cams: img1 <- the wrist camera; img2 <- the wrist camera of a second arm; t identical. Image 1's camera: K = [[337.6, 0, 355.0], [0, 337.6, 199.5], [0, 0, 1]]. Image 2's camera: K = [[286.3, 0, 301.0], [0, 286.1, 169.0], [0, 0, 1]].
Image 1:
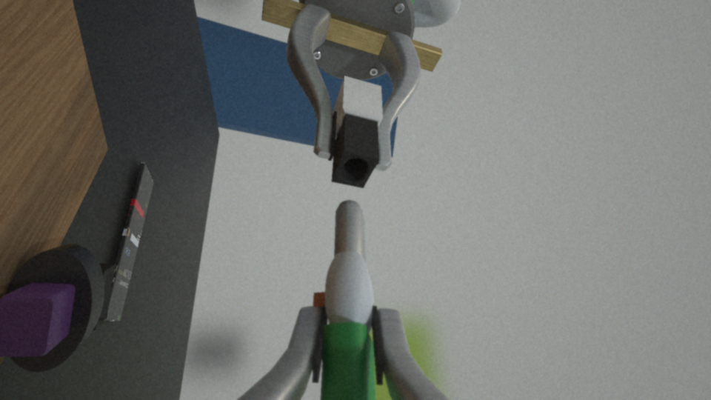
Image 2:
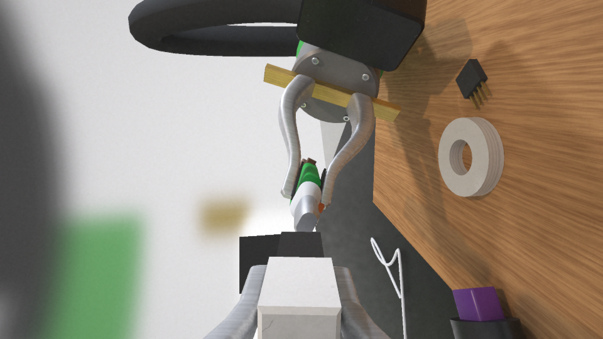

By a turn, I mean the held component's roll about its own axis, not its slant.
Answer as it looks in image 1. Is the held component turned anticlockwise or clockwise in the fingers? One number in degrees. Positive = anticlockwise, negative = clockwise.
+10
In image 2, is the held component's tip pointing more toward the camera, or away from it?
toward
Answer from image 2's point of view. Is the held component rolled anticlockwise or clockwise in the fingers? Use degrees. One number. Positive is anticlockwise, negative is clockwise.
-10
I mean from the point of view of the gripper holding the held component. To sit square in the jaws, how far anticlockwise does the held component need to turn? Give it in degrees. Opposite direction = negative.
-10
